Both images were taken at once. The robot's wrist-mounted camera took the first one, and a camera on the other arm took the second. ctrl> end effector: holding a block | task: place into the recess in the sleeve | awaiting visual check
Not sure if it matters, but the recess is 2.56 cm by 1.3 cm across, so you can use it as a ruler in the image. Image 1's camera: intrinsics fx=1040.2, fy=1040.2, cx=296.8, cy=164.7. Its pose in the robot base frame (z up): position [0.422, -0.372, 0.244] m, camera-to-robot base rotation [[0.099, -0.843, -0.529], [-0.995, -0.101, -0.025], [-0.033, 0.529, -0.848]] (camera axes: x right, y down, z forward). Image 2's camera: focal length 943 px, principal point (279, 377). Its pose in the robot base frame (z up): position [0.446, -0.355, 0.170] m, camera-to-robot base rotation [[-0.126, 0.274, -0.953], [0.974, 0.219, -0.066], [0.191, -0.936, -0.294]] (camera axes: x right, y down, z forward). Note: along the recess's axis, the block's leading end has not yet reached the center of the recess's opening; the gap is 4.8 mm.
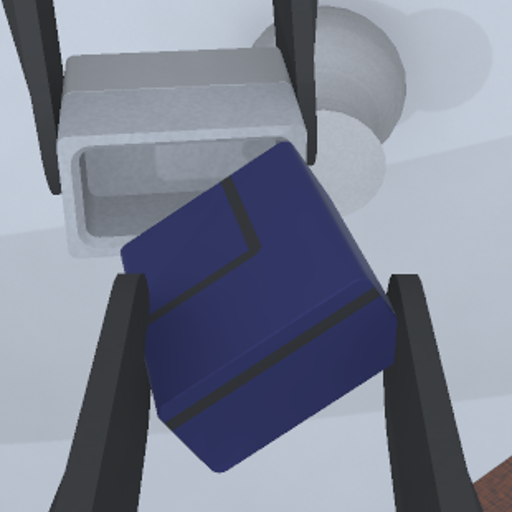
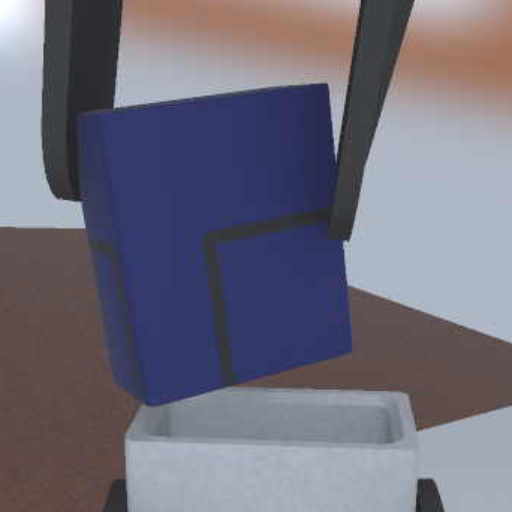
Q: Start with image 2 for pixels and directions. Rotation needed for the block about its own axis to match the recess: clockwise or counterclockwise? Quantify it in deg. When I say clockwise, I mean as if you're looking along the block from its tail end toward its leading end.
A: 31.0 degrees clockwise

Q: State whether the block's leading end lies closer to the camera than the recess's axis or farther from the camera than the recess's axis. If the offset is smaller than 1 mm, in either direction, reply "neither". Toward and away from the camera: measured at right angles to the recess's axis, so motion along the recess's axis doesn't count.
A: farther

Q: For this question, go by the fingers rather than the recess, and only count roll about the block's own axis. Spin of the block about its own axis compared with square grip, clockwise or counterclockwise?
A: counterclockwise

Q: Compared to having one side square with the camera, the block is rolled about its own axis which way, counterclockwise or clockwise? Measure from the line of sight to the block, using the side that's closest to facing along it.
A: counterclockwise

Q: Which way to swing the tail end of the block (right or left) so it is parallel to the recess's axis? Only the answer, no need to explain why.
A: right
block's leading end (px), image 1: (227, 226)
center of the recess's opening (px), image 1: (186, 193)
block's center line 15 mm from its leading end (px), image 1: (256, 298)
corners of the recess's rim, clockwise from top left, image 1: (77, 153), (287, 142), (286, 229), (86, 242)
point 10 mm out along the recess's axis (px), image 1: (190, 237)
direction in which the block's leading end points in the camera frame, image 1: [-0.27, -0.48, 0.83]
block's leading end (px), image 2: (234, 366)
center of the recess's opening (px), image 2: (275, 414)
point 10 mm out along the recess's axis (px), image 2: (276, 327)
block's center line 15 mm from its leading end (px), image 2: (215, 233)
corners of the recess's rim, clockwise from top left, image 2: (169, 391), (388, 398), (395, 440), (149, 432)
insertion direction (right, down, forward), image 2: [-0.01, 0.95, 0.32]
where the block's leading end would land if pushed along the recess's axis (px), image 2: (234, 406)
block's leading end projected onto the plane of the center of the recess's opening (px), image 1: (224, 205)
